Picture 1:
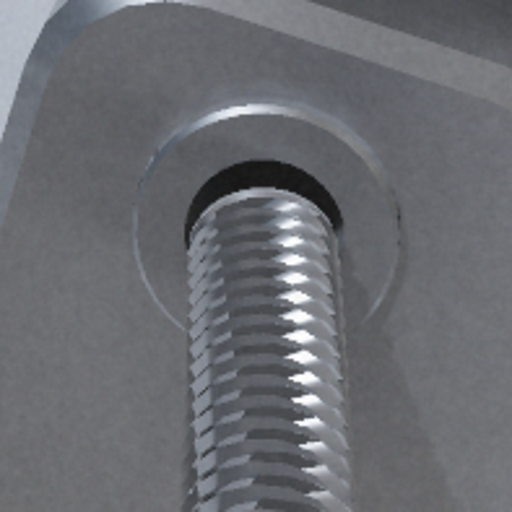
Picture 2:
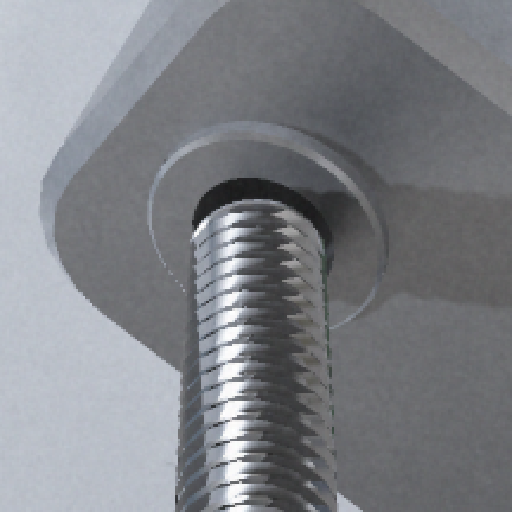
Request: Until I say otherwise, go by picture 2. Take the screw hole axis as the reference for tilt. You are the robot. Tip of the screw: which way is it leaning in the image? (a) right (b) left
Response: b
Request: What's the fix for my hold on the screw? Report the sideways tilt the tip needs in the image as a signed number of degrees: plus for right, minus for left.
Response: 15°
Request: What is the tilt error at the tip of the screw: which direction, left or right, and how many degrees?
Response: Left, 15°
